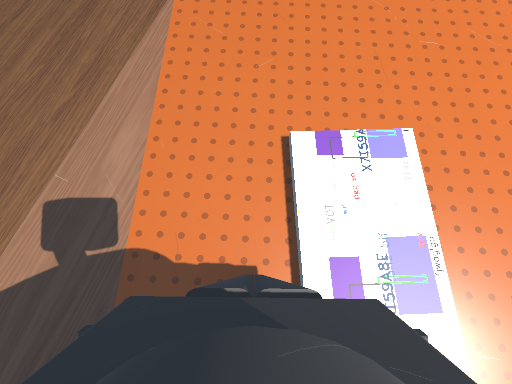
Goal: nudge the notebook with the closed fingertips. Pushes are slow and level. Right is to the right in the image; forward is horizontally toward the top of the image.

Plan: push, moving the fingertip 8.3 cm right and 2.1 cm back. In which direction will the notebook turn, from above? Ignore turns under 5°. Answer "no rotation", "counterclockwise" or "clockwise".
counterclockwise

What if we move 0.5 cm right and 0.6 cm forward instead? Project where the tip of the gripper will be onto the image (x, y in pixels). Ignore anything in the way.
(261, 277)
